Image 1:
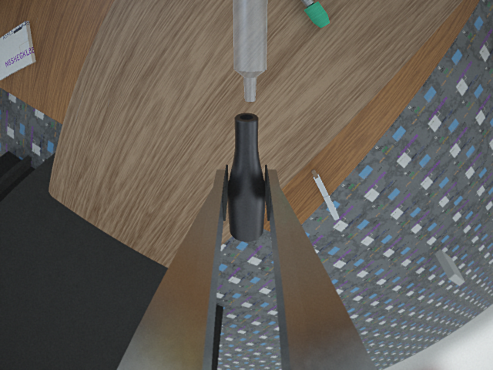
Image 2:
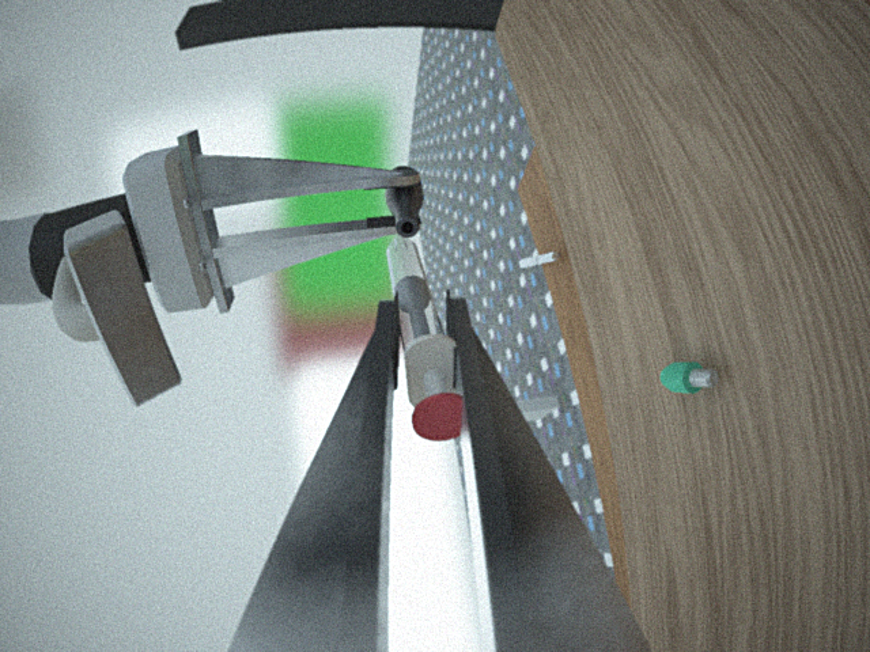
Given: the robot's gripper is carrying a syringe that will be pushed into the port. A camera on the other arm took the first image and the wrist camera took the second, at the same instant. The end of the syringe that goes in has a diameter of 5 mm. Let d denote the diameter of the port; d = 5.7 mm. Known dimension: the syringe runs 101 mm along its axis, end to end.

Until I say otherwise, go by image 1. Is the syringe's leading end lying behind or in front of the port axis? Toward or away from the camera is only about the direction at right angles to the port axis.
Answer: in front
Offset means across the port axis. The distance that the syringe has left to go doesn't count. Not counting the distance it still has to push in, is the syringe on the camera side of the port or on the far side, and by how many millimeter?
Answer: On the camera side, 3.7 mm.
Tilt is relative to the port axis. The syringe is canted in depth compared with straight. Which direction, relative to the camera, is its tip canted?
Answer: Toward the camera
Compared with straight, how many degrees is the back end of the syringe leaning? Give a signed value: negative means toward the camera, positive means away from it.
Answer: +4°
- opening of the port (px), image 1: (246, 117)
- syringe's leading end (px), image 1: (250, 100)
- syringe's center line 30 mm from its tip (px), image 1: (250, 23)
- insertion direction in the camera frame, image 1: [0.00, 0.78, 0.63]
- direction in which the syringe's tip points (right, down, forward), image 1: [0.00, 0.82, 0.57]
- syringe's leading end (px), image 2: (399, 239)
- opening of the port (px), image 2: (407, 227)
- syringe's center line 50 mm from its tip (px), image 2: (414, 302)
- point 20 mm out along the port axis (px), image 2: (409, 247)
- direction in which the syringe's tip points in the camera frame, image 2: [-0.16, -0.56, 0.81]
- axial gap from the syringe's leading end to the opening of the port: 8.9 mm
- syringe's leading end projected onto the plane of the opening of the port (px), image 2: (398, 231)
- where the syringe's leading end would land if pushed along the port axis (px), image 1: (249, 120)
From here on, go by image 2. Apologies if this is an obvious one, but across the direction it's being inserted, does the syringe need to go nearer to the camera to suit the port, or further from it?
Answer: nearer
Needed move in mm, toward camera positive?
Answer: 1.3 mm
